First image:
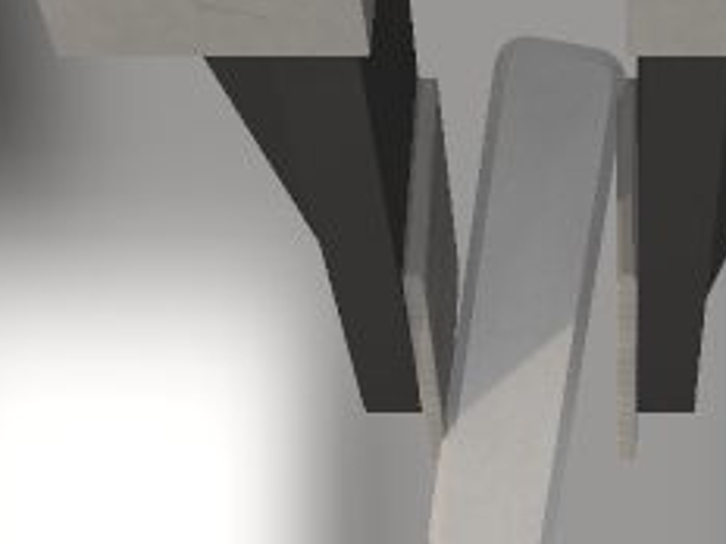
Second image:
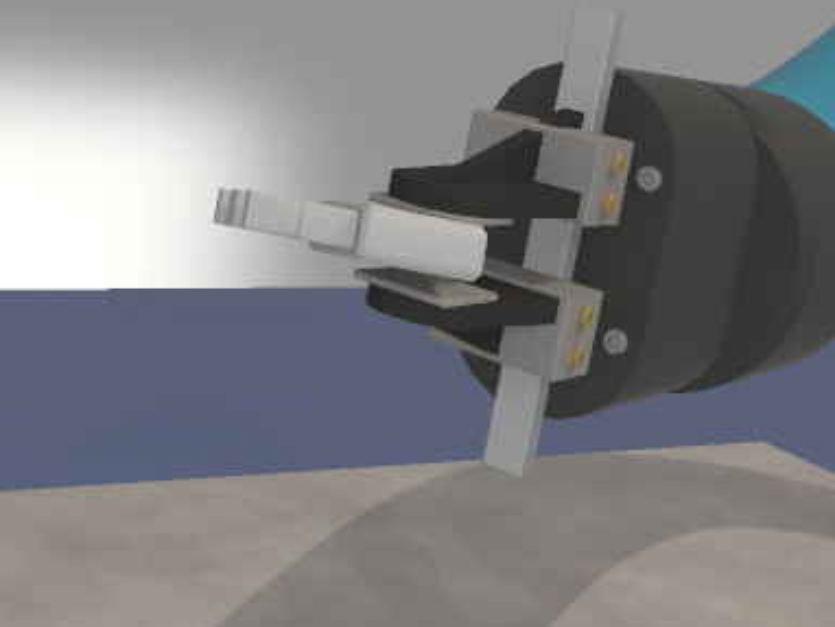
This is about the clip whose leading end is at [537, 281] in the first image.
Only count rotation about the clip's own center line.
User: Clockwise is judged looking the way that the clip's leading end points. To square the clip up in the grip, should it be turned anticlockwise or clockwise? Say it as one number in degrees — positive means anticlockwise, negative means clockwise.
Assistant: 10
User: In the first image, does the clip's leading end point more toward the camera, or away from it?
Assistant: Away
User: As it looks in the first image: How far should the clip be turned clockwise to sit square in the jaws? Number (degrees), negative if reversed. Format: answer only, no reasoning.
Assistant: -10
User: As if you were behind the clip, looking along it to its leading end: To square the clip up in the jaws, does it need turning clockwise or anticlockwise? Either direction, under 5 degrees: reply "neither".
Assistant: Anticlockwise
